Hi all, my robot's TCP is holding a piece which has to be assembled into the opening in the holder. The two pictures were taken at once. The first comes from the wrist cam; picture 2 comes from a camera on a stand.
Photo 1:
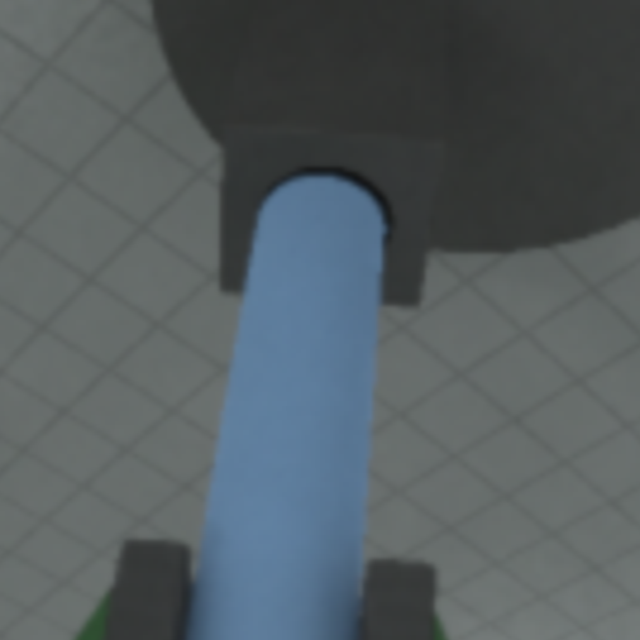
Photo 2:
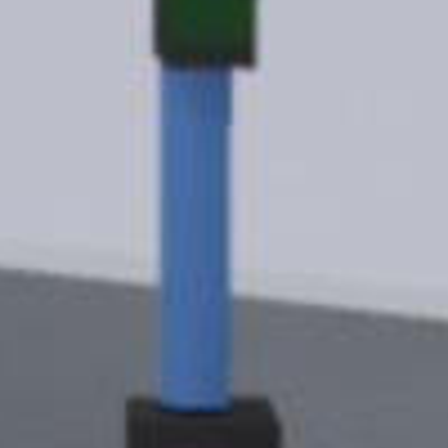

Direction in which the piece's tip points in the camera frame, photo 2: [-0.02, 0.95, 0.33]
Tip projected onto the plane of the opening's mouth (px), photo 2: (201, 408)
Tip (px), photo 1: (321, 225)
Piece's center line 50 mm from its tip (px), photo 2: (203, 107)
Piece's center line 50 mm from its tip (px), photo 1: (283, 541)

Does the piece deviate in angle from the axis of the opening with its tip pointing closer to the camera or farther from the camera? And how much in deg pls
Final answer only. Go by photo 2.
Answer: 0°
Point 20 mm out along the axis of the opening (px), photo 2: (202, 292)
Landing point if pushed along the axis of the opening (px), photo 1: (321, 220)
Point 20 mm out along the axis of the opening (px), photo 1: (312, 325)

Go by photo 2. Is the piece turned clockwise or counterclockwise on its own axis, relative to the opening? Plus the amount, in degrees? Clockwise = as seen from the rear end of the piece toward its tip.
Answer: 0°
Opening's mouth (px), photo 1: (326, 221)

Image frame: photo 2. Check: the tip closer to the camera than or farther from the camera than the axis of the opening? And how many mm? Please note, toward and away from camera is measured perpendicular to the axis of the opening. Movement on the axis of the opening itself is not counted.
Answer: Closer, 0.5 mm
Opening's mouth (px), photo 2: (201, 408)
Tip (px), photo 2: (201, 402)
